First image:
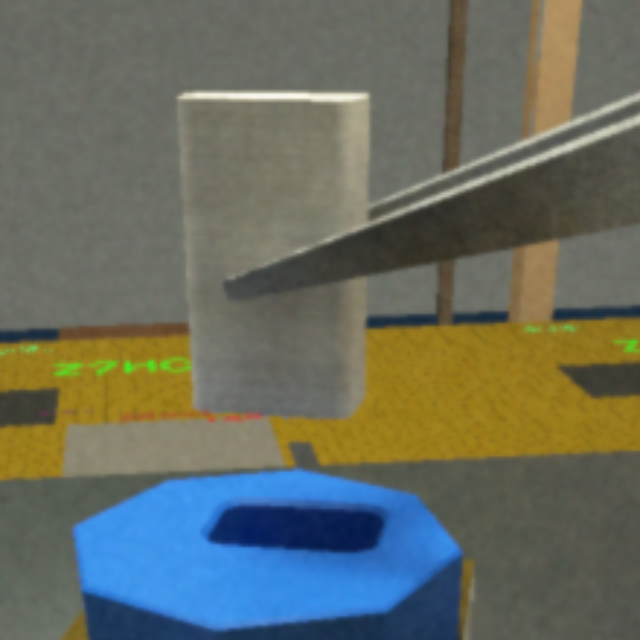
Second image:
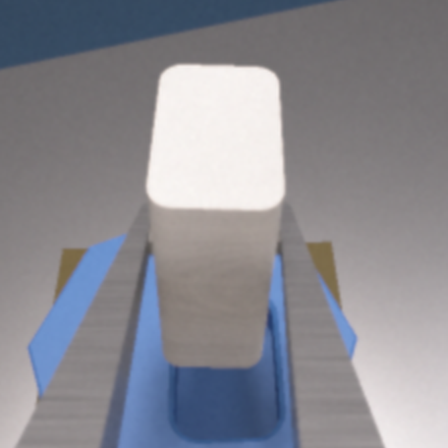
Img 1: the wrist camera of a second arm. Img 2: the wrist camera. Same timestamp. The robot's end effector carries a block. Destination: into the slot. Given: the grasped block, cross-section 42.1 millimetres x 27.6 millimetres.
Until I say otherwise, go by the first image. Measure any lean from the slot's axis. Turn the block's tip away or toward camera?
away
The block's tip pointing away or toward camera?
toward
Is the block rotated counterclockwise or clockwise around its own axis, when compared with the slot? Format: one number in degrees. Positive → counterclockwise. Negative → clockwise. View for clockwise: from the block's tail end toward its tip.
-2
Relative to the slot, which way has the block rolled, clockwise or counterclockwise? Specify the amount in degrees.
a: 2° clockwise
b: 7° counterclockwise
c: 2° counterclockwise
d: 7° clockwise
a
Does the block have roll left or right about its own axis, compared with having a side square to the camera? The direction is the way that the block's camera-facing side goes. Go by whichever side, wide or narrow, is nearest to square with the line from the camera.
left
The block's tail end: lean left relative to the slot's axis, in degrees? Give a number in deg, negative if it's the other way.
-1
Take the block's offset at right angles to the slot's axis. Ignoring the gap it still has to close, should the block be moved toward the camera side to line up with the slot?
No
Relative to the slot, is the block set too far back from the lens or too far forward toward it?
Too far forward toward the lens, 2.3 mm.
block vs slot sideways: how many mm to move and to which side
3.6 mm, right
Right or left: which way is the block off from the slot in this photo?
It's off to the left.
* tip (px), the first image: (280, 402)
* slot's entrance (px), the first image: (296, 523)
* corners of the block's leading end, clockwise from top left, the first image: (189, 410), (218, 384), (367, 393), (348, 420)
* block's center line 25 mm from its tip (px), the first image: (278, 302)
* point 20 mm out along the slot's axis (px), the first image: (295, 454)
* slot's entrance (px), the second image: (225, 360)
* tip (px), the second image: (213, 297)
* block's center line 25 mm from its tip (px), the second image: (215, 249)
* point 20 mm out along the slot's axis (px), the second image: (225, 331)
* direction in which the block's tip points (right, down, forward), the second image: [-0.03, 0.70, 0.72]
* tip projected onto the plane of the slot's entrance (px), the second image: (216, 352)
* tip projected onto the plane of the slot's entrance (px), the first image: (284, 526)
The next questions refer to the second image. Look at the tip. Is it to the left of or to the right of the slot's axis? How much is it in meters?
0.0030 m left
